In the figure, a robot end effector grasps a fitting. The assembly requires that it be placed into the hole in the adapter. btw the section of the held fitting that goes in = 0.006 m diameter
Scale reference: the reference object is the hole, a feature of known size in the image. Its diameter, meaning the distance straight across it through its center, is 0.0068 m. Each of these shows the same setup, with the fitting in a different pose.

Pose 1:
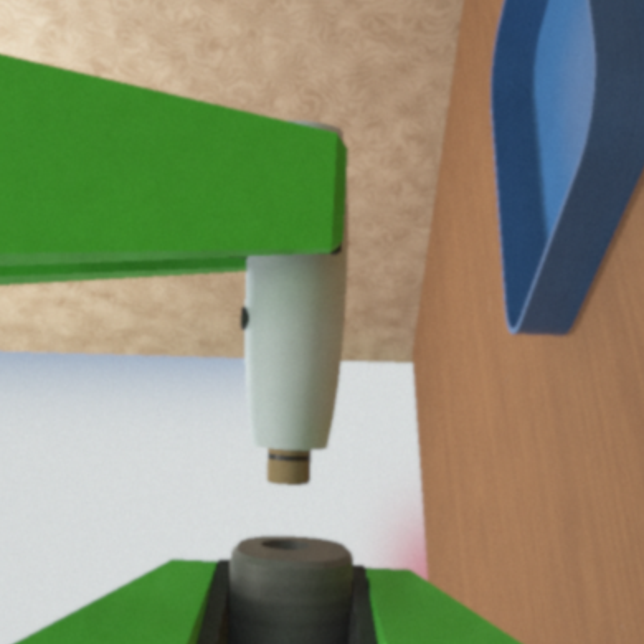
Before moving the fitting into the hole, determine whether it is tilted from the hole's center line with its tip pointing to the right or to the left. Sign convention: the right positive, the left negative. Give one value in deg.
0.0
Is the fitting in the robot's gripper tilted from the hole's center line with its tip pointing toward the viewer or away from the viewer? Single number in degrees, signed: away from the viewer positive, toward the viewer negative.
0.0
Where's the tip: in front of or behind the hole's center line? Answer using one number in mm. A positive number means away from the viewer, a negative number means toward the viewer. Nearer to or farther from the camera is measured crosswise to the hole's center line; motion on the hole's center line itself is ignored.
0.0
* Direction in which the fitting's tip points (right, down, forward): [-0.06, 0.98, 0.21]
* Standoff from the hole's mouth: 8.8 mm

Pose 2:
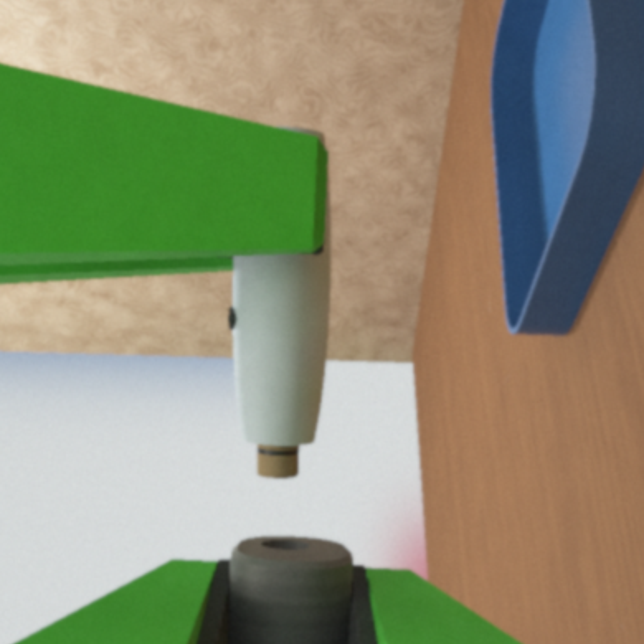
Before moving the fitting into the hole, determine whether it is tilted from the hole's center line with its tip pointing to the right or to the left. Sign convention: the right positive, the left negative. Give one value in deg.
0.9
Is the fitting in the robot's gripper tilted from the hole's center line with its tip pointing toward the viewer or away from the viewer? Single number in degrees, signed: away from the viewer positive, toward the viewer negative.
2.6
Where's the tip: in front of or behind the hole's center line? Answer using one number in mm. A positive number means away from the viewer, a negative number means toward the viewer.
5.7
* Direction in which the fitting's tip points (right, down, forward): [-0.04, 0.97, 0.25]
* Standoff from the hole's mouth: 8.9 mm

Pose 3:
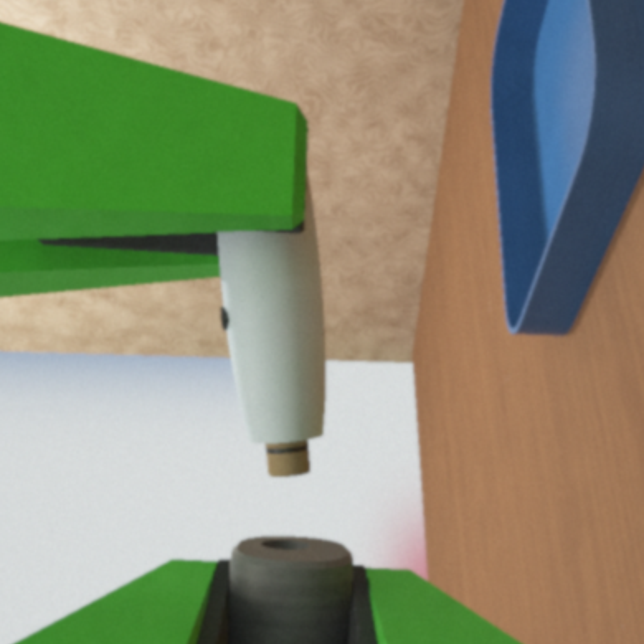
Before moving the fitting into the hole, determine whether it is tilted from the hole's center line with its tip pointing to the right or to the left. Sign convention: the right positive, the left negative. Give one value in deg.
7.7
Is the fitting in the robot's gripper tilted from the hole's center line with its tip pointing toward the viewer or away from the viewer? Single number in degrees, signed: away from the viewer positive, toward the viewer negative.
1.1
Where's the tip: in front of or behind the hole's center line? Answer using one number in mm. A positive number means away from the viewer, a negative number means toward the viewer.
1.8
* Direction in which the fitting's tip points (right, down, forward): [0.08, 0.97, 0.24]
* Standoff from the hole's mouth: 9.7 mm

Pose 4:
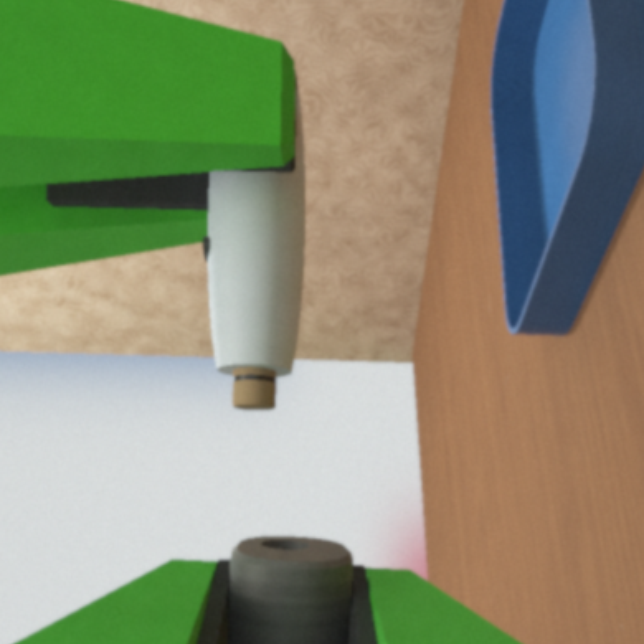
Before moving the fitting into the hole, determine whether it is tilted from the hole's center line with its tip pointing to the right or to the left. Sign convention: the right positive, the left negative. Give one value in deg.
1.3
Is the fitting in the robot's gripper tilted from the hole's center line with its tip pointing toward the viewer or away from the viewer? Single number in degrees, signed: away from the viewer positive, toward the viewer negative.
-12.5
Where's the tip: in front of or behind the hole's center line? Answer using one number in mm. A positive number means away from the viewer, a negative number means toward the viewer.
2.1
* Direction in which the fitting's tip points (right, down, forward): [-0.02, 1.00, 0.00]
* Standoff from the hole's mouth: 18.6 mm

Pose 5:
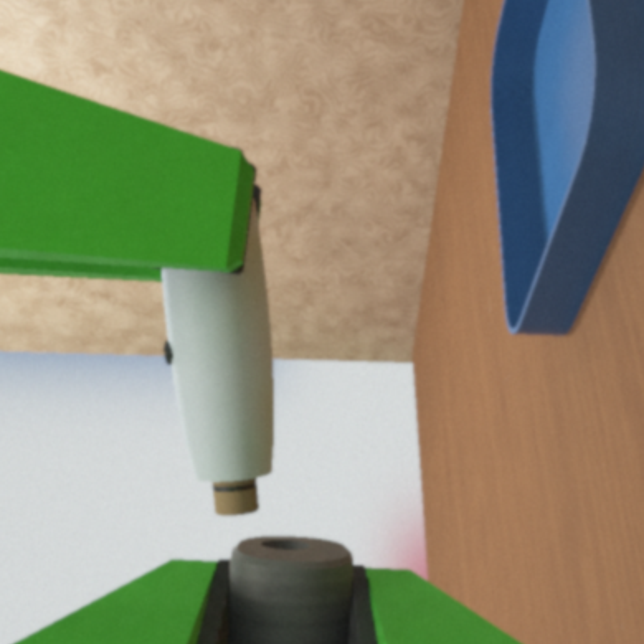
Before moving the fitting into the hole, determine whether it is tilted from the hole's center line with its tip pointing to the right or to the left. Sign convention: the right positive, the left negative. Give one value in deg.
7.3
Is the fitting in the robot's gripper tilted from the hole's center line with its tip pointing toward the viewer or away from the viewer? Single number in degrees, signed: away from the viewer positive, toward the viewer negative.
0.8
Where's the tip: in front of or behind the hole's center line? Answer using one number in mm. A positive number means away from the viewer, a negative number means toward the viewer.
-2.8
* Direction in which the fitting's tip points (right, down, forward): [0.07, 0.97, 0.23]
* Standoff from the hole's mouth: 4.8 mm

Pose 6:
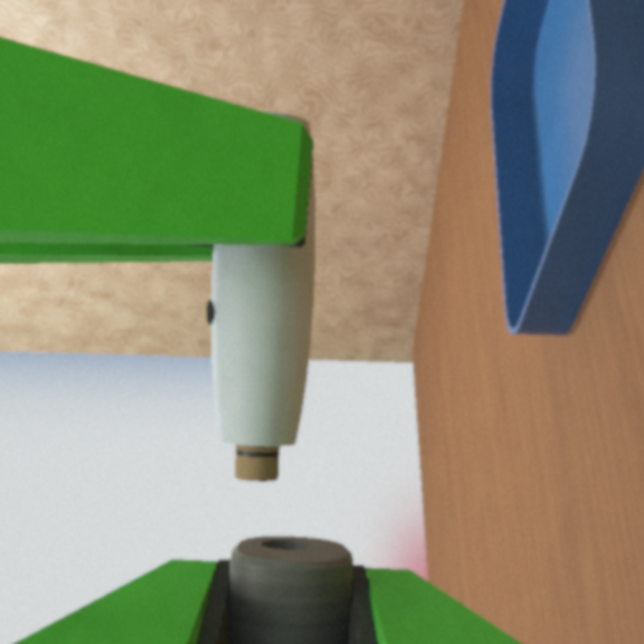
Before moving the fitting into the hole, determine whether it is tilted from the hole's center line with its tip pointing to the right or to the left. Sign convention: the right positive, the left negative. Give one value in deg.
0.0
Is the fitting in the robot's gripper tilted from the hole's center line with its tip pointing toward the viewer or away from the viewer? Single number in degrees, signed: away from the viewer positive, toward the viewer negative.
0.0
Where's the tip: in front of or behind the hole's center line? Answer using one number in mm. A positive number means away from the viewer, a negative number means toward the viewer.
-1.3
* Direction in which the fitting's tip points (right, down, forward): [-0.06, 0.98, 0.21]
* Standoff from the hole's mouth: 9.2 mm

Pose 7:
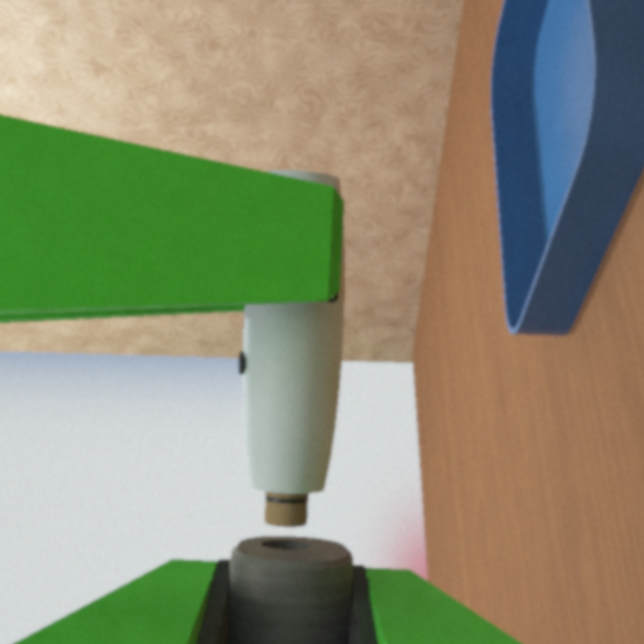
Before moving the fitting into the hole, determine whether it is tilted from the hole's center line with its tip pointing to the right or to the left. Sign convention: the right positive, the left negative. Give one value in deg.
0.0
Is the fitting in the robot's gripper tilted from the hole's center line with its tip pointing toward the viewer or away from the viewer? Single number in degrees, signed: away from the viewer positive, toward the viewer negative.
0.0
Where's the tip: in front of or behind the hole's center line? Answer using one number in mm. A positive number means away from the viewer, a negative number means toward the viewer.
0.1
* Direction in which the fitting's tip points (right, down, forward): [-0.06, 0.98, 0.21]
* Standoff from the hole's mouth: 3.0 mm

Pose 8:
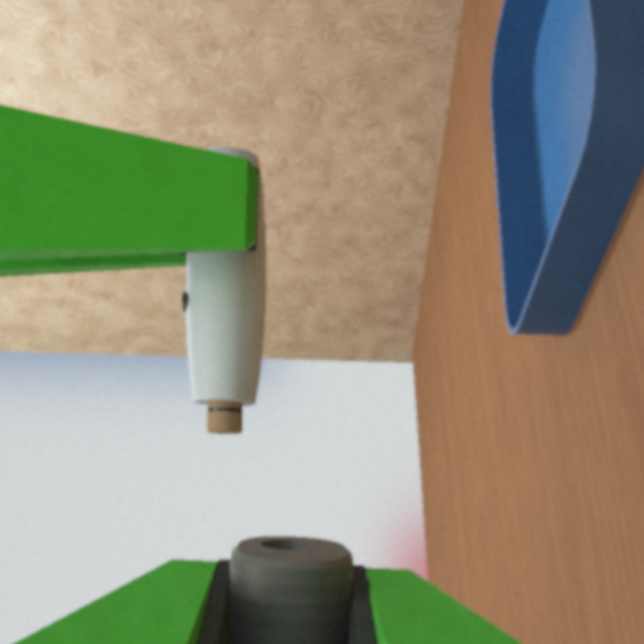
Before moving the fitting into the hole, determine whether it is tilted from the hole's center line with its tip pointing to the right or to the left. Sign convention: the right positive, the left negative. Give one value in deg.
1.2
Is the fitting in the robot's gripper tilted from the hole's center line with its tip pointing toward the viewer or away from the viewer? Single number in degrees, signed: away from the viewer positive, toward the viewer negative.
-10.4
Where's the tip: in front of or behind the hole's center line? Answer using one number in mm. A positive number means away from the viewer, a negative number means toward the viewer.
33.5
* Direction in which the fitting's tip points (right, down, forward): [-0.02, 1.00, 0.03]
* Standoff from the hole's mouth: 12.0 mm
